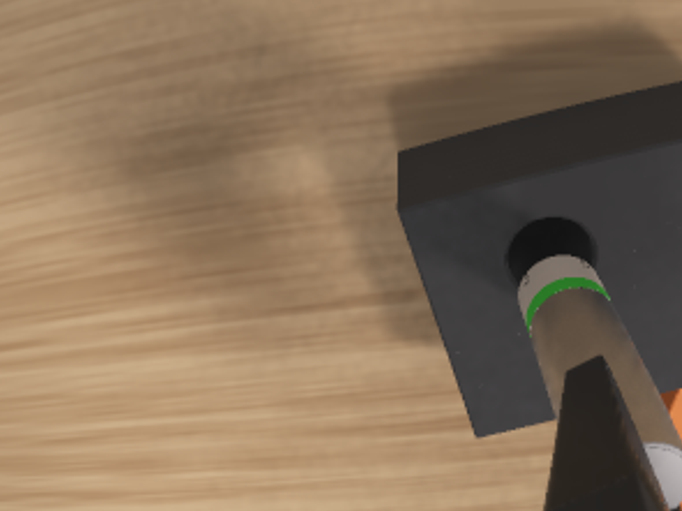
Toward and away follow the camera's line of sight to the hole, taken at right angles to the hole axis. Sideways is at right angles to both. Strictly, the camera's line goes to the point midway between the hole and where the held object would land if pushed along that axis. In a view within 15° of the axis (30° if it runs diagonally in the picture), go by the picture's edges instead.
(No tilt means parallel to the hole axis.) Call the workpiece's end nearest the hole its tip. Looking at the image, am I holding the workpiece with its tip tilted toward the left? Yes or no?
Yes
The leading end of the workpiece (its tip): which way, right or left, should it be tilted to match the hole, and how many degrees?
Right, 3°
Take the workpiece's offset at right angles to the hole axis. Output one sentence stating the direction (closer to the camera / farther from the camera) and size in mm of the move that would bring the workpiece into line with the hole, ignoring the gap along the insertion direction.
Move it 4.4 mm closer to the camera.
